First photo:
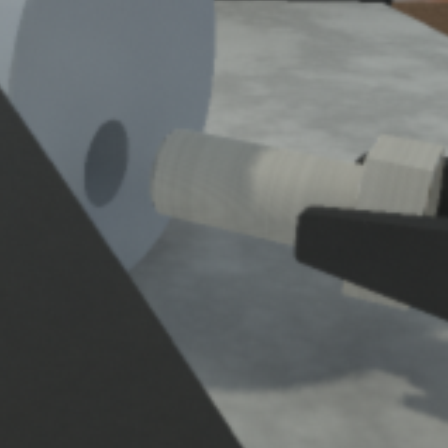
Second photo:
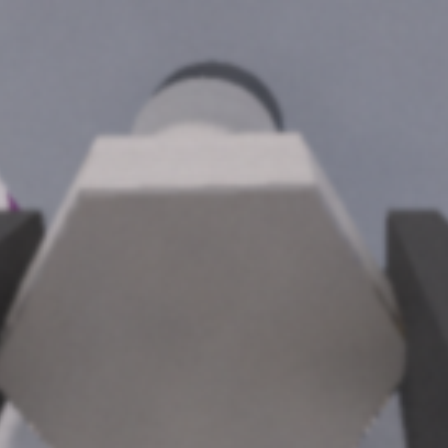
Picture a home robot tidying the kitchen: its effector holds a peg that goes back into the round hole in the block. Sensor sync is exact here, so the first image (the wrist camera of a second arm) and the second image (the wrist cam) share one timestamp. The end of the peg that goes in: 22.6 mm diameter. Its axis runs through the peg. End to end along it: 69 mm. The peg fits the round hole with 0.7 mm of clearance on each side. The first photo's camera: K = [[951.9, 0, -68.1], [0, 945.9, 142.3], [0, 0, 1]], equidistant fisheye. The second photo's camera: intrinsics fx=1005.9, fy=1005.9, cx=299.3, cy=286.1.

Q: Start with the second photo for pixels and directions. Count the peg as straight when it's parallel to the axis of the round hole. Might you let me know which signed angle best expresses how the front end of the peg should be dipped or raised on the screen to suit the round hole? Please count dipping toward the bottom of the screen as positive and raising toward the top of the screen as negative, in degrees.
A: +2.0°
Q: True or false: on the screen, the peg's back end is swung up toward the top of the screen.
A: False
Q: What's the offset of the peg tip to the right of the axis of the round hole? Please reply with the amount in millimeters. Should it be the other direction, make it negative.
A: -0.4
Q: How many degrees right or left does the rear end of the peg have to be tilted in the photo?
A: 3.7° left.
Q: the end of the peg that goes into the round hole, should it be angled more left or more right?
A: right
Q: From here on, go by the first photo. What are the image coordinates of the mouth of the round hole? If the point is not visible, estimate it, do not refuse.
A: [107, 163]
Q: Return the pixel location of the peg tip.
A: [164, 169]
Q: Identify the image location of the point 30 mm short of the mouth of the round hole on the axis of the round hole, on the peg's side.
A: [209, 185]
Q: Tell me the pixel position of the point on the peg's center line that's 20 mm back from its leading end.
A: [237, 185]
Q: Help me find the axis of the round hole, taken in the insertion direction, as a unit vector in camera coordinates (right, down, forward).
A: [-0.77, -0.17, 0.62]
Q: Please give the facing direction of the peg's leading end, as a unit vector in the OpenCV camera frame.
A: [-0.81, -0.19, 0.56]
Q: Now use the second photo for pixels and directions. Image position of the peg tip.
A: [204, 148]
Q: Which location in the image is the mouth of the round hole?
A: [214, 132]
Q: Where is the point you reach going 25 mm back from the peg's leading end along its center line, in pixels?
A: [205, 203]
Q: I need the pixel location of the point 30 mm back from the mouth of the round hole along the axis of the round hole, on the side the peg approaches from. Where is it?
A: [202, 183]
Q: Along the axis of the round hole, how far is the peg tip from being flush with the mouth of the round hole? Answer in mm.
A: 17.2 mm
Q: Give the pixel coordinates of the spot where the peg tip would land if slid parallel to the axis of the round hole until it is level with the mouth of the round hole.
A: [211, 122]
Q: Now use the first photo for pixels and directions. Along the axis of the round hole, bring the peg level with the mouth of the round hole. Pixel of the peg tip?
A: [106, 157]
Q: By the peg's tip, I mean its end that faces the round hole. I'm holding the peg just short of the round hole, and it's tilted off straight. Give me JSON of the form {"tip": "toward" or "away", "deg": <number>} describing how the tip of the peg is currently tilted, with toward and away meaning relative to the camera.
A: {"tip": "toward", "deg": 4.2}
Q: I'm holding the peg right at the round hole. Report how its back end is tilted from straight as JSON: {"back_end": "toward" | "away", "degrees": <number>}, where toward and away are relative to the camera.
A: {"back_end": "away", "degrees": 4.2}
